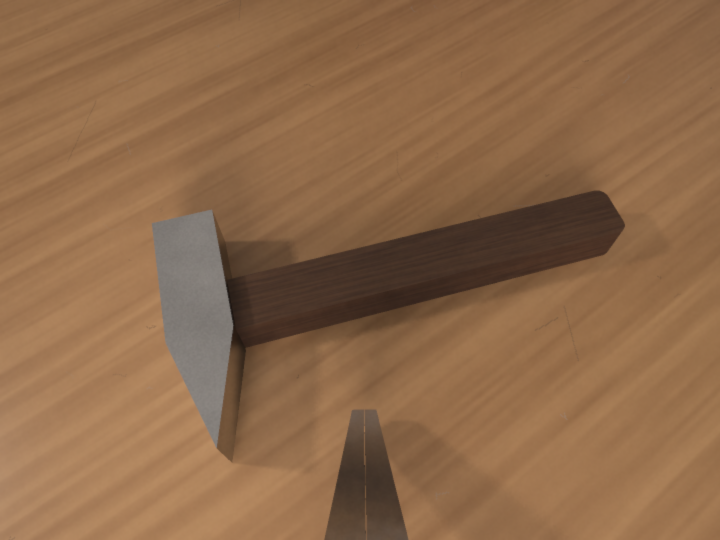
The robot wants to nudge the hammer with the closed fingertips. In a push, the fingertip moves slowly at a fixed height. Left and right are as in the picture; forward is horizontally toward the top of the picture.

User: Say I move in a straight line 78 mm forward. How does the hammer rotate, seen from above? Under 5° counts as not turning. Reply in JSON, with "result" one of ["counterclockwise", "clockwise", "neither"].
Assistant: {"result": "counterclockwise"}

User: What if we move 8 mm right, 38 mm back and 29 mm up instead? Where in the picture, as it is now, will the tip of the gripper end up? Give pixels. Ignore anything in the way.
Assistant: (397, 537)
